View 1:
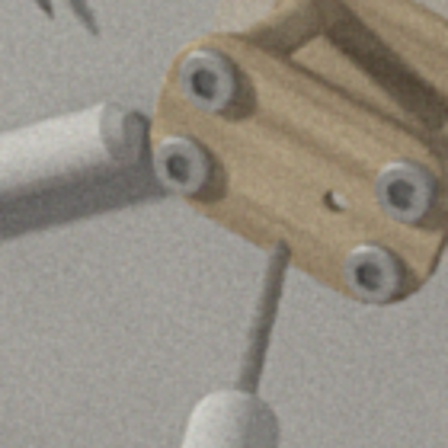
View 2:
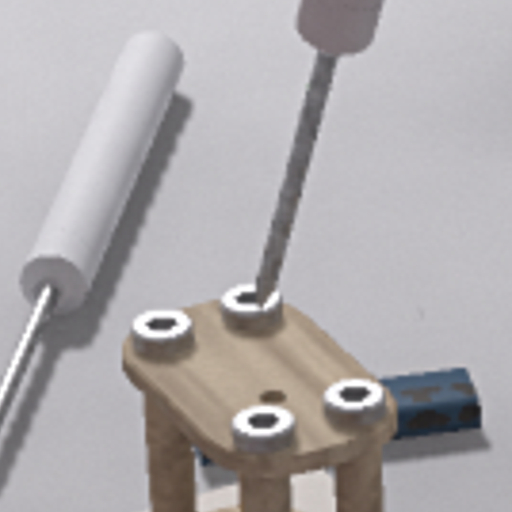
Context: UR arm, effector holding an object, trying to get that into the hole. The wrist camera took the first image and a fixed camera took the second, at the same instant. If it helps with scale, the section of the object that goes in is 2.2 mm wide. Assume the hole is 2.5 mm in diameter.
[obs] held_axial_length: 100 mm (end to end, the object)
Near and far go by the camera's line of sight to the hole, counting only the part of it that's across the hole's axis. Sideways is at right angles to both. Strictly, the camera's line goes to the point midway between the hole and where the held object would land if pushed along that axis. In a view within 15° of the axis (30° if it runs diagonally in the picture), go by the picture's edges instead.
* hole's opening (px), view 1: (335, 203)
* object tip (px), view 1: (283, 239)
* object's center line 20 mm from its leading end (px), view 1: (261, 329)
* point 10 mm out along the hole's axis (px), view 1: (293, 238)
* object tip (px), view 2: (259, 309)
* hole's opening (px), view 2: (272, 397)
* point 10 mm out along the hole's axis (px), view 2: (268, 313)
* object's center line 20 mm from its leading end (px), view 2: (297, 169)
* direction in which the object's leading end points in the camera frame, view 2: [-0.24, 0.73, 0.64]
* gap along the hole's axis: 10.2 mm
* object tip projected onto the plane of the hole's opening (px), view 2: (264, 395)
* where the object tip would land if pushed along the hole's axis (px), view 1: (326, 204)
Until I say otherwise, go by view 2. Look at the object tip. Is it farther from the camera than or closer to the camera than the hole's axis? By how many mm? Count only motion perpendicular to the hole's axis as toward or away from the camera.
0.6 mm farther
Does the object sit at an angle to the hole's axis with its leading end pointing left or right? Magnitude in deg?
13.2° left
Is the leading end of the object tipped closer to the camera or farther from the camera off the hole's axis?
farther
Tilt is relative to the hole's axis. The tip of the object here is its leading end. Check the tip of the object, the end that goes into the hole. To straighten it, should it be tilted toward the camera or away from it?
Toward the camera
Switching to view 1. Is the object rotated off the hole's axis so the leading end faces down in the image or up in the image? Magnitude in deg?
14.5° up
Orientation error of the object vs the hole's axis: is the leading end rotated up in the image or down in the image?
up
